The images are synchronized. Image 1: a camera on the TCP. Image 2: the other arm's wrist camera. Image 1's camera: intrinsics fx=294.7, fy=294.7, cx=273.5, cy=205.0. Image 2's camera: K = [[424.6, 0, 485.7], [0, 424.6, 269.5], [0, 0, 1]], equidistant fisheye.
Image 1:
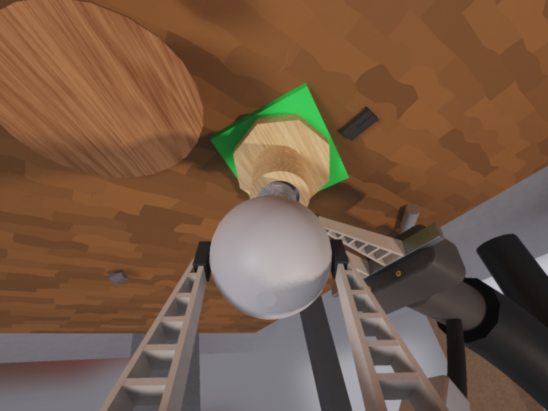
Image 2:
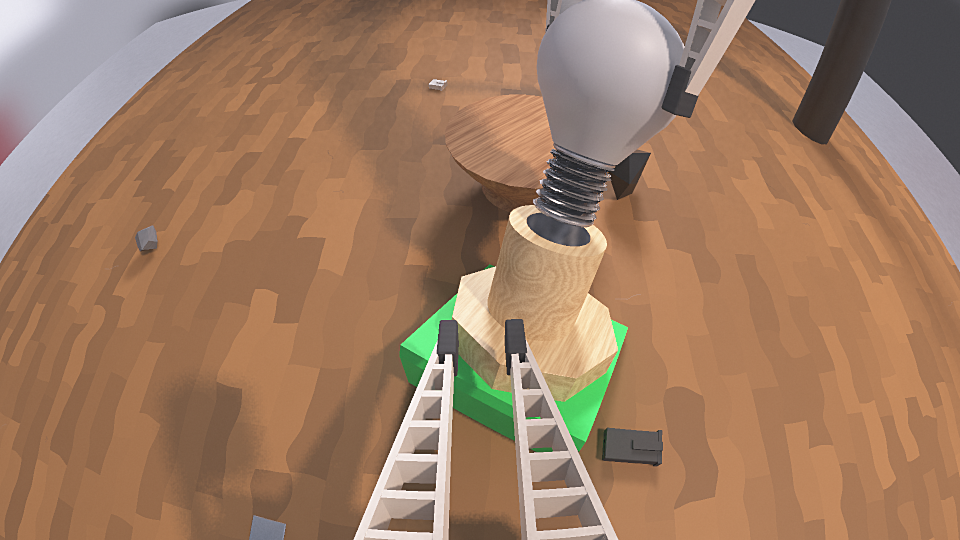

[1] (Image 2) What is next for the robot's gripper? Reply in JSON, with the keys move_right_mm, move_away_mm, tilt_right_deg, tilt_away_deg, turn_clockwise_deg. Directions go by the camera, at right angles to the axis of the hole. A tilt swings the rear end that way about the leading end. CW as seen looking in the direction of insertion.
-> {"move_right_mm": 0.2, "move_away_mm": -2.8, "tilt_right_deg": -2, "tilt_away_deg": -7, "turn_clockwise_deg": 0}

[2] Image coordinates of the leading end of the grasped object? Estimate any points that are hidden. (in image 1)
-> (276, 199)

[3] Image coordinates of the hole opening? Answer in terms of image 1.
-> (279, 198)

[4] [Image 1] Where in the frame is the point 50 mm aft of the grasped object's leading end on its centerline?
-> (272, 244)

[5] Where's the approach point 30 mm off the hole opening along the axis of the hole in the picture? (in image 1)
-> (280, 226)

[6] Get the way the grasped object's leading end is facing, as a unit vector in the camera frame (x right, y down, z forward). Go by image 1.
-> [0.06, -0.46, 0.89]

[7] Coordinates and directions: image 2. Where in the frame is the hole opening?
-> (558, 228)

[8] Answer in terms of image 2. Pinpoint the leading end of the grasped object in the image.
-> (563, 214)

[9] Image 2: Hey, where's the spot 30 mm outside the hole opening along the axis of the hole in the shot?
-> (581, 157)

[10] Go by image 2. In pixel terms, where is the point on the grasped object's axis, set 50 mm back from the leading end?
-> (605, 92)

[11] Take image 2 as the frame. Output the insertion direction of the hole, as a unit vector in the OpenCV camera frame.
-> [-0.20, 0.82, 0.54]

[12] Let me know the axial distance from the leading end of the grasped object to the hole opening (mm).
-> 5.2 mm

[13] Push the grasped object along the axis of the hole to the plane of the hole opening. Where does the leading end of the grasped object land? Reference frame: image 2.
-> (559, 225)

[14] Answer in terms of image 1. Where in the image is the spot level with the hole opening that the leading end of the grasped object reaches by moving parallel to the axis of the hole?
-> (276, 195)
